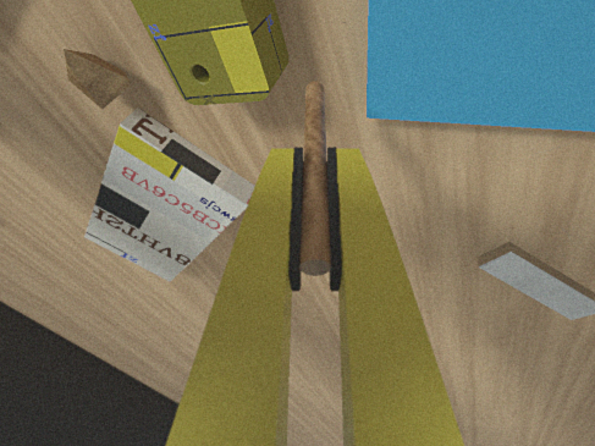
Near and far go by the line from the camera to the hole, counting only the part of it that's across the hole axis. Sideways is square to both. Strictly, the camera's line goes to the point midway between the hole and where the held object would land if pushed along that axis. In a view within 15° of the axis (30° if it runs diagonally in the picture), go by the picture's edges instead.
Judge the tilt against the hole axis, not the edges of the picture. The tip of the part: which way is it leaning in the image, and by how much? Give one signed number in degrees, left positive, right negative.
11°

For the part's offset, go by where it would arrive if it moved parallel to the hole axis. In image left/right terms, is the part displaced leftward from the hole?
No

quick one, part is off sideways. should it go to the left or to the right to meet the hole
to the left

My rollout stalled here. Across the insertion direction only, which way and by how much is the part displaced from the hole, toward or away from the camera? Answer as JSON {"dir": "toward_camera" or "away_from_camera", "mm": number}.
{"dir": "toward_camera", "mm": 26}

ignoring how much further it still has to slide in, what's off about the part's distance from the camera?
it's too close
